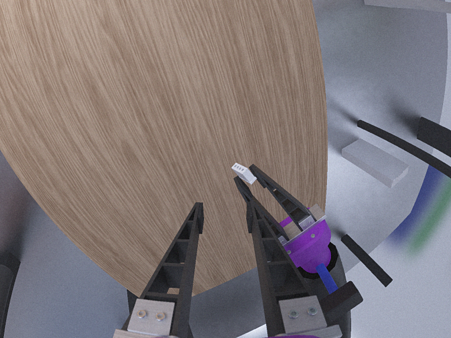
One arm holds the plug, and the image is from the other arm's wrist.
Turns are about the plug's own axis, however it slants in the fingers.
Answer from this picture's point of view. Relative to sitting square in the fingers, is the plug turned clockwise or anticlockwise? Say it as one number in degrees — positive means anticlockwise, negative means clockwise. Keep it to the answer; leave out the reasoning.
19
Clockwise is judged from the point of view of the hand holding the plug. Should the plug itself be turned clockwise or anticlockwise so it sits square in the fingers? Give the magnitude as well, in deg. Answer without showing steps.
19 degrees anticlockwise
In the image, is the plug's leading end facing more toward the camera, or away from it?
toward
